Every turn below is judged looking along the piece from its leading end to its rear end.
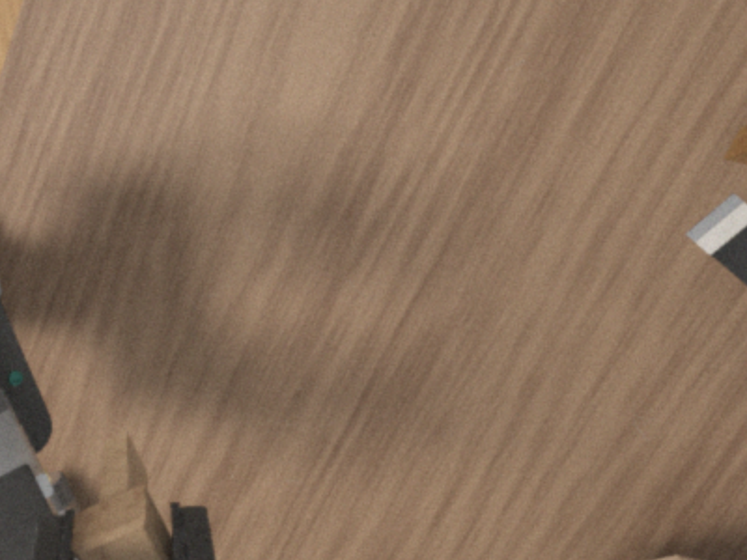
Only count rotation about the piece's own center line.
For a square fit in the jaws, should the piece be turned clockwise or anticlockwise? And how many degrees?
22 degrees anticlockwise

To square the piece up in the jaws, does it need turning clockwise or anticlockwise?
Anticlockwise
